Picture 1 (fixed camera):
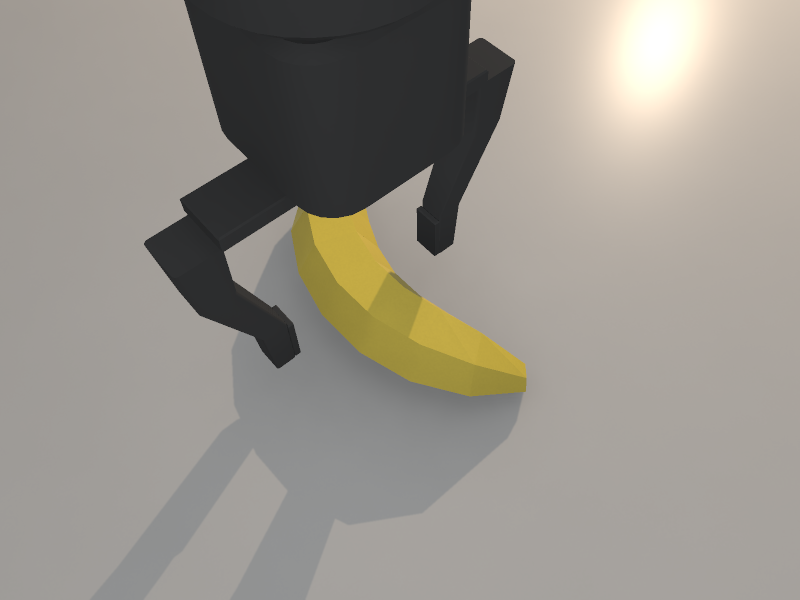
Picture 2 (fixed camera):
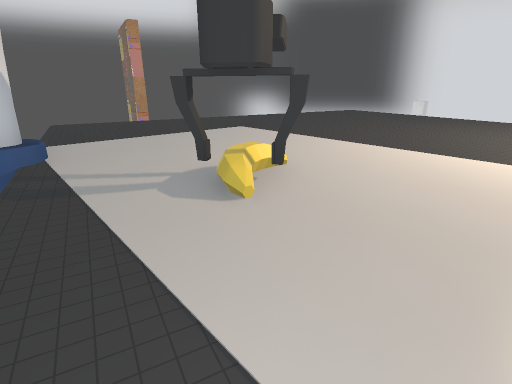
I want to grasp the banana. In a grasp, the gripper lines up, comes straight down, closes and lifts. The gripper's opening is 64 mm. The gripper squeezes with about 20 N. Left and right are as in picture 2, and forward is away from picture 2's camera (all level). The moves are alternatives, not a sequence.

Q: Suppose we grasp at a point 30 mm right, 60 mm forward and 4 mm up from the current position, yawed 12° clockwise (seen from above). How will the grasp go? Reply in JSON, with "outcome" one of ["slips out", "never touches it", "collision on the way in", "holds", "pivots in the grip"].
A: {"outcome": "never touches it"}

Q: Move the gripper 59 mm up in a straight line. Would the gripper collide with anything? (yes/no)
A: no

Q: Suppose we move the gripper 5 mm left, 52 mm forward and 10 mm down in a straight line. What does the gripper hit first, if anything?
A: The banana

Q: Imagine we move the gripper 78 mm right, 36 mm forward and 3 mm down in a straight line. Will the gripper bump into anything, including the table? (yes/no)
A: yes
